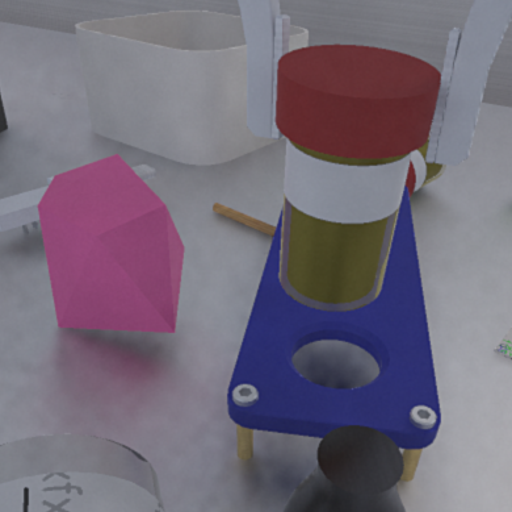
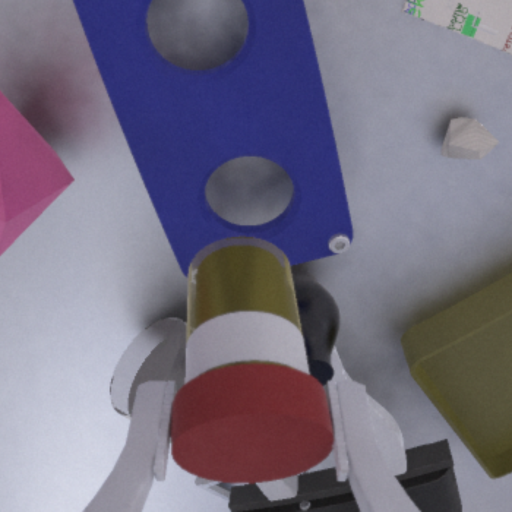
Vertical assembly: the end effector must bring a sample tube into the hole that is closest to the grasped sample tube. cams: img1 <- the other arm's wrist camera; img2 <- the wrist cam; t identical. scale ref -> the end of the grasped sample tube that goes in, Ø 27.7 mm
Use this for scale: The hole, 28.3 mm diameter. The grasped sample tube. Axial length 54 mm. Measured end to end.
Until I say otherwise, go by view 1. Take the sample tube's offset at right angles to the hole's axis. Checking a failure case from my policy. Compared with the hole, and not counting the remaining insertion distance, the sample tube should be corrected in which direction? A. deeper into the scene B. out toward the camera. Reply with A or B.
A
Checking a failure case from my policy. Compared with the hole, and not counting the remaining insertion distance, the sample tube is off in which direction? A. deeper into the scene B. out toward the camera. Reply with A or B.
B
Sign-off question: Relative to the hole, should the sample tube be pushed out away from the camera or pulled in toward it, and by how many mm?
Out away from the camera, 4.6 mm
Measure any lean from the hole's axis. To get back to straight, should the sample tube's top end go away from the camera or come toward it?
Away
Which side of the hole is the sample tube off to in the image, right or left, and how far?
Left, 4.8 mm
